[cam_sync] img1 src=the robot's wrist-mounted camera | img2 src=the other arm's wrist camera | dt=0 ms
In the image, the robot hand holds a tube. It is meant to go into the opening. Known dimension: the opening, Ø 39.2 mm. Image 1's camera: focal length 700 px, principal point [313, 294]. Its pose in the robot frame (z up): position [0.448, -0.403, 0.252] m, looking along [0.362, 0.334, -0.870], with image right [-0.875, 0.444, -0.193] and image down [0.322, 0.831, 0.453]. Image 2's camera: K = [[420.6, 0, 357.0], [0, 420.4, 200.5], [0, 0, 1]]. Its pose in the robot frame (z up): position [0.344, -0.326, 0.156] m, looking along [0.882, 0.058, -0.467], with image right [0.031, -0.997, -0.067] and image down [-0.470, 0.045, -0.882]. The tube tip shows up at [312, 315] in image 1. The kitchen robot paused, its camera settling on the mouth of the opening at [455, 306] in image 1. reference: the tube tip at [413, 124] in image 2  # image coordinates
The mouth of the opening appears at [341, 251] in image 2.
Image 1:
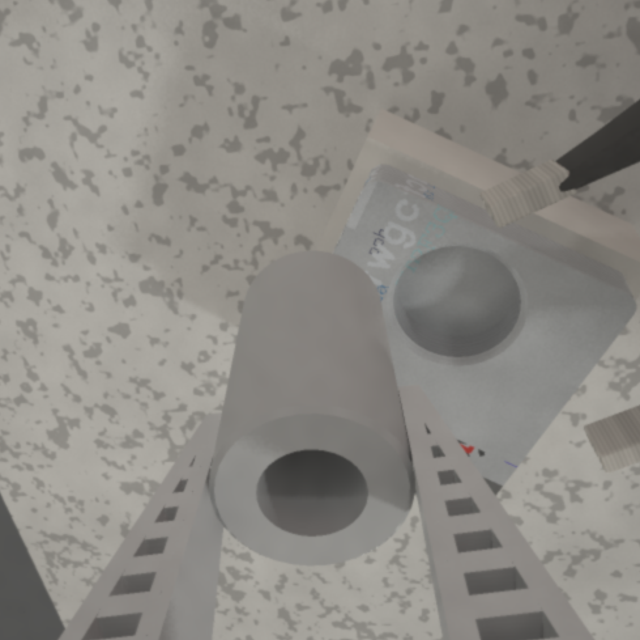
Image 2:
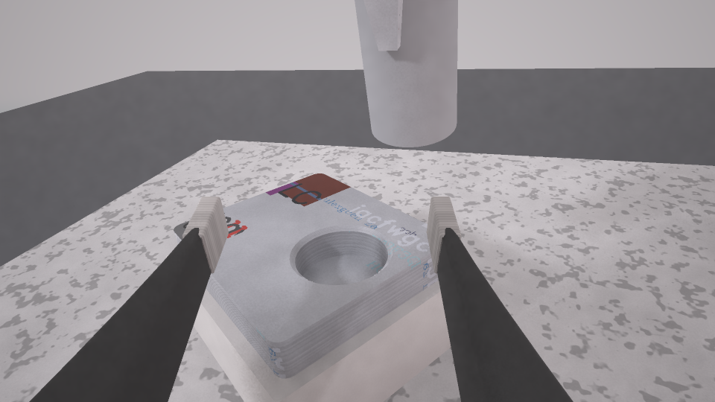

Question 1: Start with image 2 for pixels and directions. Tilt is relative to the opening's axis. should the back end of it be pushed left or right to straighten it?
right
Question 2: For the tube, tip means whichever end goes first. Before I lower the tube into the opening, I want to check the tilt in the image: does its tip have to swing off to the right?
No
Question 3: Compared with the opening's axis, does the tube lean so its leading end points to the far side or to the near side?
far side
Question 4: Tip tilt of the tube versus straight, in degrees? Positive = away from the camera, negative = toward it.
+10.6°
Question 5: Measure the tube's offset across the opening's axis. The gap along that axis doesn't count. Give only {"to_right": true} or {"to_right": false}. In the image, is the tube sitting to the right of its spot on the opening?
{"to_right": true}
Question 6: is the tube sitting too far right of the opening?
yes
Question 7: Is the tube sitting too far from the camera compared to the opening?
Yes
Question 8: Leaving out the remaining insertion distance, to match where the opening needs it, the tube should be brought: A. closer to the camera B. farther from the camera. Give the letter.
A
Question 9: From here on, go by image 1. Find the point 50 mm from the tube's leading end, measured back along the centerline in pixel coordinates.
[312, 439]
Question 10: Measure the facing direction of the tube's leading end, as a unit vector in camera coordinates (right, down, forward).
[0.00, -0.44, 0.90]
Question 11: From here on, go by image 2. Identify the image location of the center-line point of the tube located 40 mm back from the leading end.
[407, 25]
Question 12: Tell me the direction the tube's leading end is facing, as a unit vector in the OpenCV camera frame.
[0.14, 0.78, 0.62]
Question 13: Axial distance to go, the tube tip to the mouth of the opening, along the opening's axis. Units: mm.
45 mm
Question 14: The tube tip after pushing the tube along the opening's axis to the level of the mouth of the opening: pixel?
[413, 219]
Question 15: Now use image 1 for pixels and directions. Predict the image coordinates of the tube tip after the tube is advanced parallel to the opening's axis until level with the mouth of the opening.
[341, 244]
